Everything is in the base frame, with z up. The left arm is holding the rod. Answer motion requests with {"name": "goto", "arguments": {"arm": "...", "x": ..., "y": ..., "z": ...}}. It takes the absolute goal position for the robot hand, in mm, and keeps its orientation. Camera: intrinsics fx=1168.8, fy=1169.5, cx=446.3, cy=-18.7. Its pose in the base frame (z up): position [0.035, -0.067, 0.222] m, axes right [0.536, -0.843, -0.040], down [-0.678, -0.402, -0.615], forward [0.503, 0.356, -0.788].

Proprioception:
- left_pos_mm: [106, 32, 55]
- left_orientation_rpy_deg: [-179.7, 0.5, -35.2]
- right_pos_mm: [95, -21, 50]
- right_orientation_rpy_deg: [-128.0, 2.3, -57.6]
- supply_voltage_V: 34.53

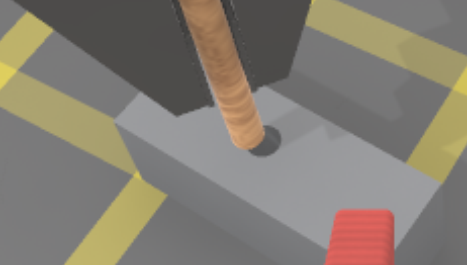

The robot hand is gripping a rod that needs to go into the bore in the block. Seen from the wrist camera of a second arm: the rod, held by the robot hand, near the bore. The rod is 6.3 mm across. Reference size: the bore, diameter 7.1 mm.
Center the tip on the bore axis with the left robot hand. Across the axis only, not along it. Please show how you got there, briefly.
Now at [106, 32, 55]
Move by [2, -1, 0]
x: 106 + 2 = 108
y: 32 - 1 = 31
z: 55 + 0 = 55
So: {"name": "goto", "arguments": {"arm": "left", "x": 108, "y": 31, "z": 55}}
